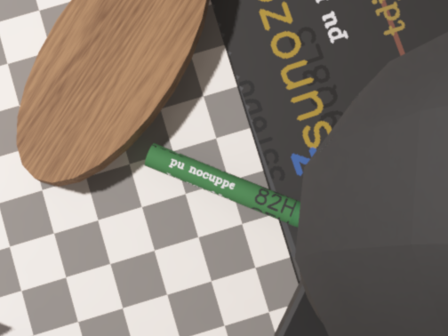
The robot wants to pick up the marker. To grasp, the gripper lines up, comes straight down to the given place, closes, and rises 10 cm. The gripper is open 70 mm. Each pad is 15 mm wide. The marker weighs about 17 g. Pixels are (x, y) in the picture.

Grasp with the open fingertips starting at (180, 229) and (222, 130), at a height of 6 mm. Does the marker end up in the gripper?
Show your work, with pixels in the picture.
Way in: clear.
The fingers overlap it by 10 mm from their tips.
Width at the pads: 15 mm
Once gripped, the pads press on it head-on.
Weight: about 17 g
Center of mass: (250, 194), 33 mm horizontally from the middle of where it's gripped
The pads can hold that.
Answer: Yes.
